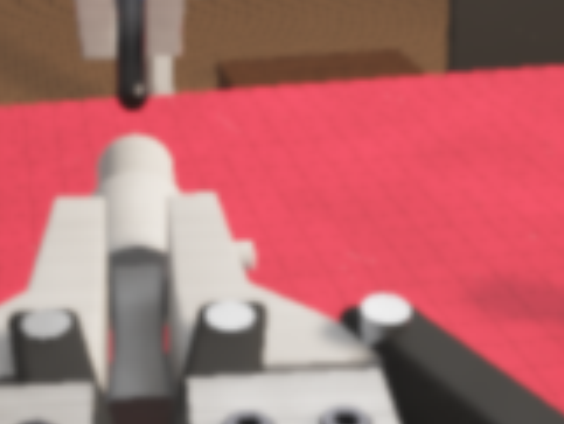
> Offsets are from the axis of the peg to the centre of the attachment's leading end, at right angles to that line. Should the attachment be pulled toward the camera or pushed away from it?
pushed
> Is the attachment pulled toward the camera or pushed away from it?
pulled
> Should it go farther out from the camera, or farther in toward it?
Farther out from the camera, 1.5 mm.
